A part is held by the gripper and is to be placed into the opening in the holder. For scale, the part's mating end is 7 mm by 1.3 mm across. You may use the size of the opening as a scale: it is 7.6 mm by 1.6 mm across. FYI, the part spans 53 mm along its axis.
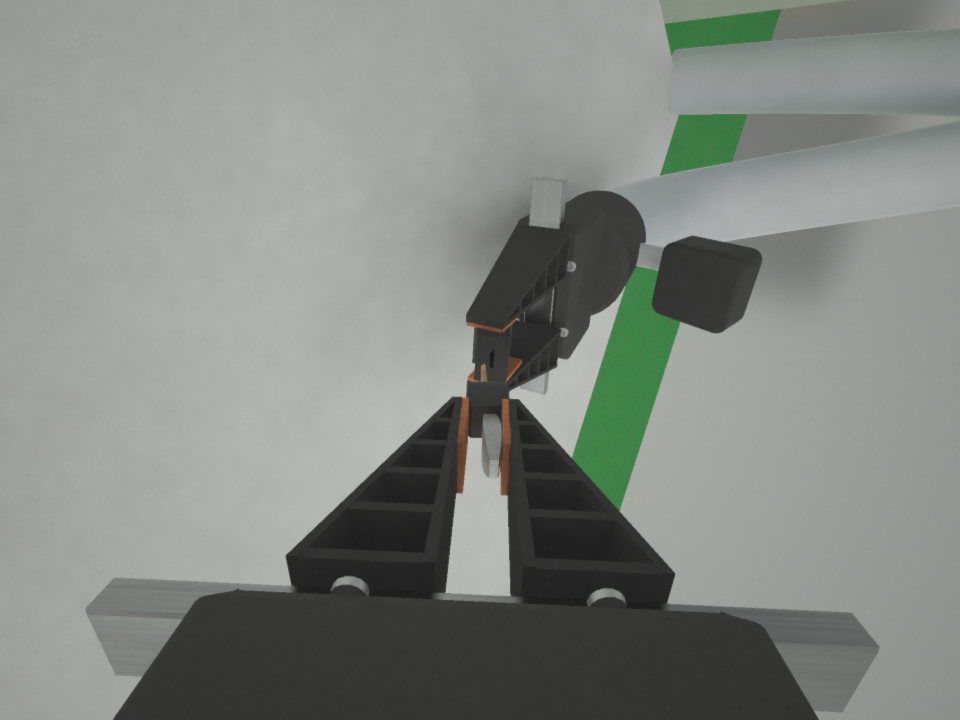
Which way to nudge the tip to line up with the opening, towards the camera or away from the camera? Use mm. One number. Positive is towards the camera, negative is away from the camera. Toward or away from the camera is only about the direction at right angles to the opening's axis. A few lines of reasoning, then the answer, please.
Tip at (482, 372), opening at (491, 359)
Gap along the axis ≈ 7.2 mm
Pushed straight in, it lands at (483, 363)
Its miss has a component of 4.6 px away from the camera
Scale that way ≈ 2.56 px/mm
Offset = 4.6 / 2.56 = 1.8 mm
Final answer: +1.8
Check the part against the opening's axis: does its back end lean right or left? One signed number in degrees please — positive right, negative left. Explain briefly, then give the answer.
Tip at (482, 372)
50 mm back along its center line: (493, 462)
If it were straight, that would be at (477, 460)
The difference has a component of 15.6 px right
At about 4.17 px/mm, that's 15.6 / 4.17 = 3.7 mm
Its back end leans asin(3.7 / 50) = 4° that way, so its tip points left
Final answer: +4
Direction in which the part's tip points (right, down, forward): [-0.04, -0.41, 0.91]
